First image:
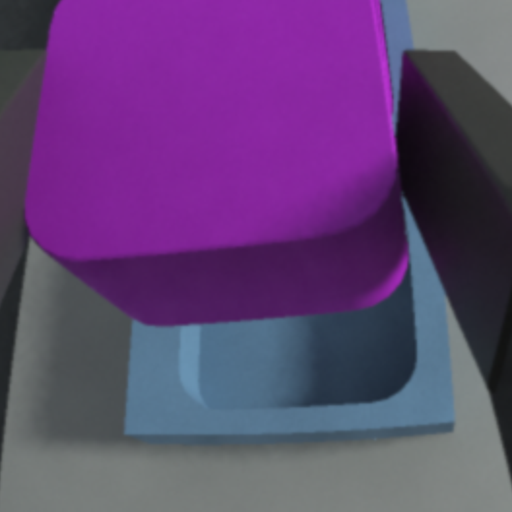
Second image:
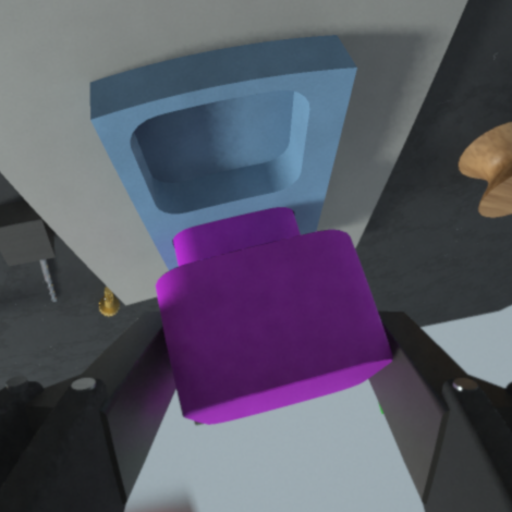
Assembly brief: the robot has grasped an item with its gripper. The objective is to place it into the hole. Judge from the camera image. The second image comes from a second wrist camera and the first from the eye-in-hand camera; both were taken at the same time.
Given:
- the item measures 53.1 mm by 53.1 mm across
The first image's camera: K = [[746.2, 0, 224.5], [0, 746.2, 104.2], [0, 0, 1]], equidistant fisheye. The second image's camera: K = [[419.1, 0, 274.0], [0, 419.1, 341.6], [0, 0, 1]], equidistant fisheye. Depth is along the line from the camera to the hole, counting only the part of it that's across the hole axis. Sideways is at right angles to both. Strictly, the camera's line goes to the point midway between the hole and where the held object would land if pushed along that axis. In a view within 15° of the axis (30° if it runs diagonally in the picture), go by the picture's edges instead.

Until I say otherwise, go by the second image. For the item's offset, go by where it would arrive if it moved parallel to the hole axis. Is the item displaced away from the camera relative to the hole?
Yes
